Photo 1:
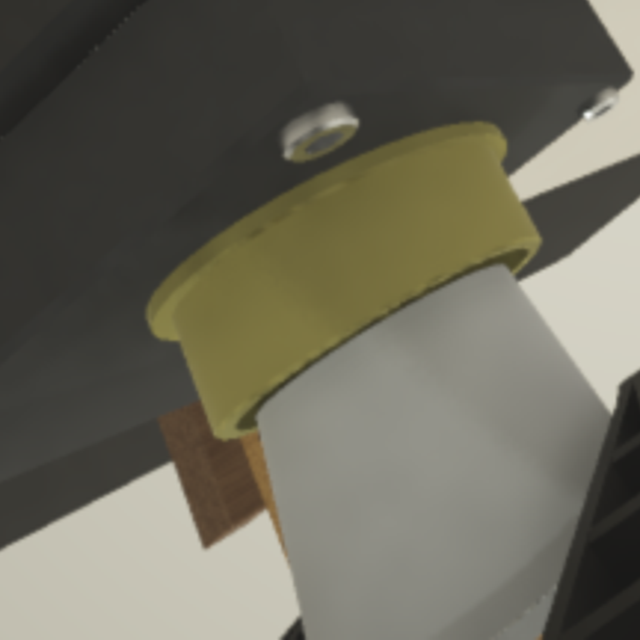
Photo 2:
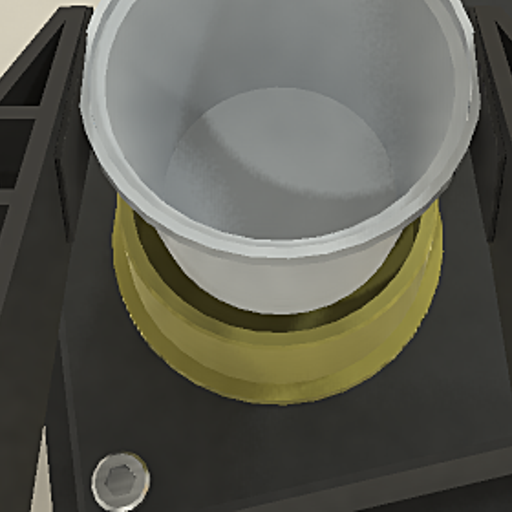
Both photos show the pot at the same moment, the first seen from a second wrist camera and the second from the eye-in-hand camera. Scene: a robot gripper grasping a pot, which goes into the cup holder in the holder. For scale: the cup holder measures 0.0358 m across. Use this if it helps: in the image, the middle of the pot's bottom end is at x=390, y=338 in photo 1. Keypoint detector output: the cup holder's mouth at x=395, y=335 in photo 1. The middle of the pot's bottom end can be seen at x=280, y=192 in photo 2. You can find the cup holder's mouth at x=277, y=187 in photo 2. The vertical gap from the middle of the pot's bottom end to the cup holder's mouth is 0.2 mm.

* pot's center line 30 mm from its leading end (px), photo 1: x=510, y=600
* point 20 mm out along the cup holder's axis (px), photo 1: x=472, y=501
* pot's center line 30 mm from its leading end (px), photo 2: x=280, y=69
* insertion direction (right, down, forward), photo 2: [0.00, 0.59, 0.81]
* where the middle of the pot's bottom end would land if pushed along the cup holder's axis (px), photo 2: x=280, y=193
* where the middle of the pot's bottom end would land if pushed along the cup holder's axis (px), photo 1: x=390, y=337

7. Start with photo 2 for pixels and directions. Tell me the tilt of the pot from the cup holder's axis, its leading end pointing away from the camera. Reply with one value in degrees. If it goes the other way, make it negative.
0.1

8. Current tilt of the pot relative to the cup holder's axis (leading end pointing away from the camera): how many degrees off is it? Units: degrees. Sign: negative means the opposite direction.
0.1

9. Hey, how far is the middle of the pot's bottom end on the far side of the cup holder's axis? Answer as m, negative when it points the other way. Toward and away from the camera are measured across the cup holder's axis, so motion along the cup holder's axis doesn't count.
-0.0007

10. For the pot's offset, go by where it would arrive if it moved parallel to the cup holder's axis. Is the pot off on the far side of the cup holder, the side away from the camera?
No

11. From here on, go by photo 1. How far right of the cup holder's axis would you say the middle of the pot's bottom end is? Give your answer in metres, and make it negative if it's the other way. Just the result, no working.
-0.0006
